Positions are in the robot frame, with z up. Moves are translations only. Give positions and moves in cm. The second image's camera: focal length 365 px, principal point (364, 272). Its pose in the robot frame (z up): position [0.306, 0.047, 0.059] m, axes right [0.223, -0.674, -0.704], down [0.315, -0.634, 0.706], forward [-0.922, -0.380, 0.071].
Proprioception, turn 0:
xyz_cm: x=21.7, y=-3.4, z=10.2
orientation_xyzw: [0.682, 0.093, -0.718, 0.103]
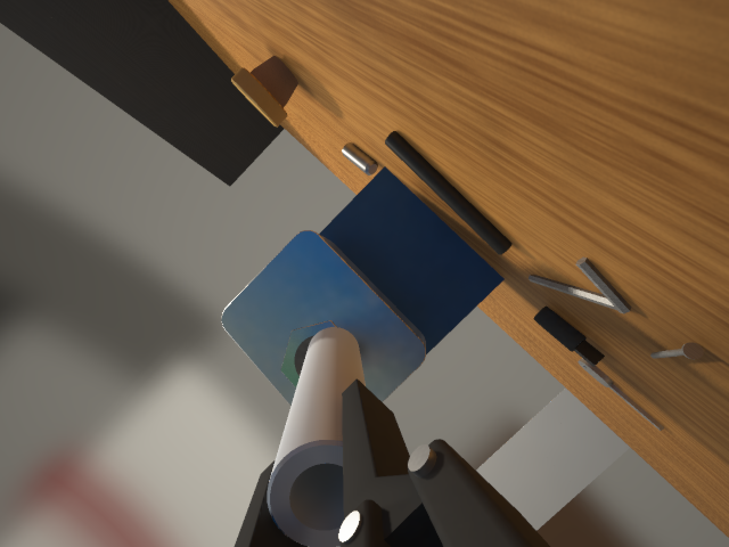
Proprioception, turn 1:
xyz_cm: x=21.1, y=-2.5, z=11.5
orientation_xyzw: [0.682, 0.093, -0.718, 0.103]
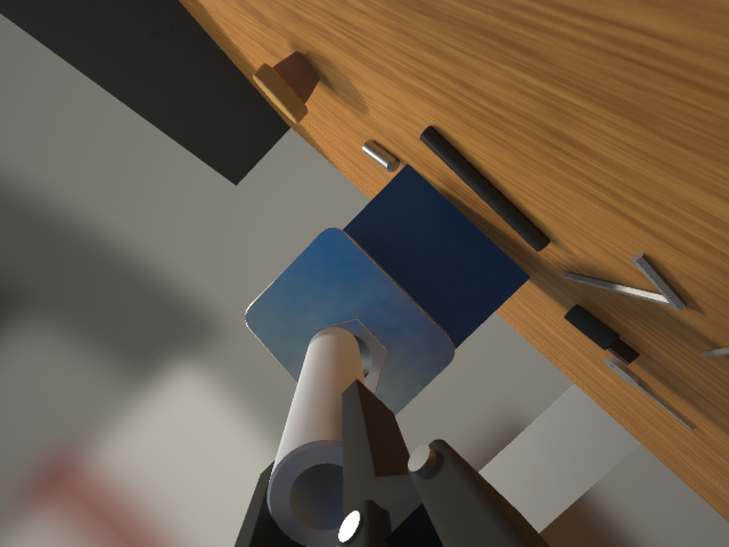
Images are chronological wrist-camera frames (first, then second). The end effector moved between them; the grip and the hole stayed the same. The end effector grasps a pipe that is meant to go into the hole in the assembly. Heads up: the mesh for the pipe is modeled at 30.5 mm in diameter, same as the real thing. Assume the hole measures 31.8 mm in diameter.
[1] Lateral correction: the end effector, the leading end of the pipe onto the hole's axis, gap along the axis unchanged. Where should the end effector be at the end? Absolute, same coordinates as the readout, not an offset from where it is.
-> x=21.5, y=-3.2, z=11.5
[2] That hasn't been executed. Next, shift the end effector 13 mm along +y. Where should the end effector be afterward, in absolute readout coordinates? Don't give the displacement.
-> x=21.1, y=-1.2, z=11.5
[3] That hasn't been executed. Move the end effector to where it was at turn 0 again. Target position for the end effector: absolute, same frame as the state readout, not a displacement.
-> x=21.7, y=-3.4, z=10.2
